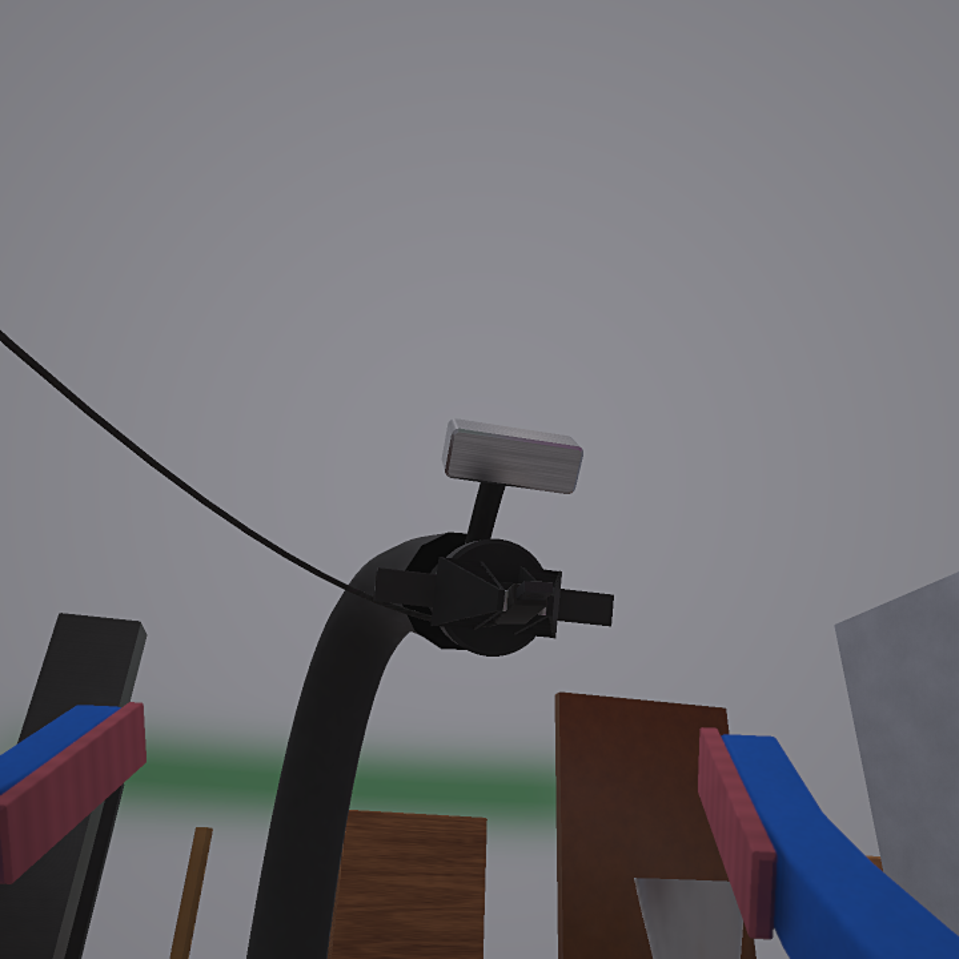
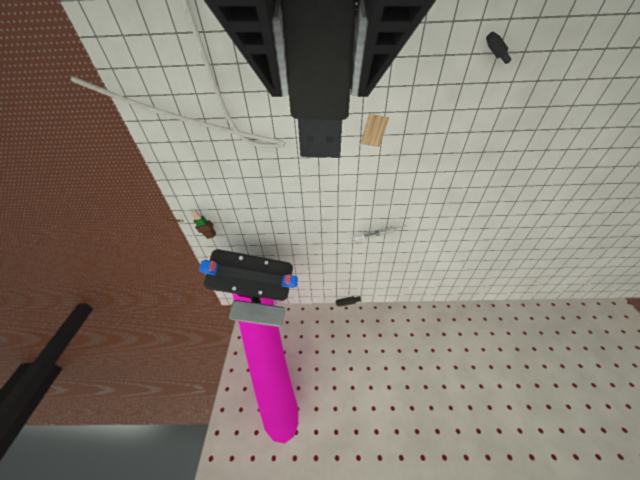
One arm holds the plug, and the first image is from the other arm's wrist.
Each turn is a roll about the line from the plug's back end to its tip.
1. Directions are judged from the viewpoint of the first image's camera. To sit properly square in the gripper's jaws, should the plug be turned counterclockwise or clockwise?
Clockwise
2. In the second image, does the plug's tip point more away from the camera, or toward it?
Away
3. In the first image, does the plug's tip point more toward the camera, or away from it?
Toward
